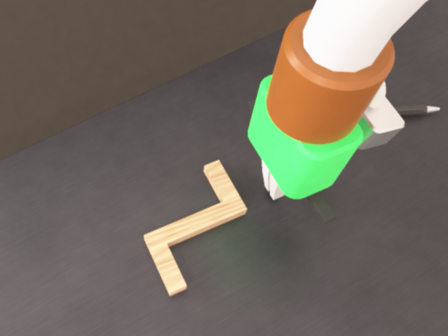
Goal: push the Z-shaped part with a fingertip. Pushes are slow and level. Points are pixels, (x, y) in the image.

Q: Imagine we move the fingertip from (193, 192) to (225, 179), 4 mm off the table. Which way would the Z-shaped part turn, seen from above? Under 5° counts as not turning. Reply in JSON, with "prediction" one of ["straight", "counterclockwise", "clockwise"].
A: {"prediction": "clockwise"}
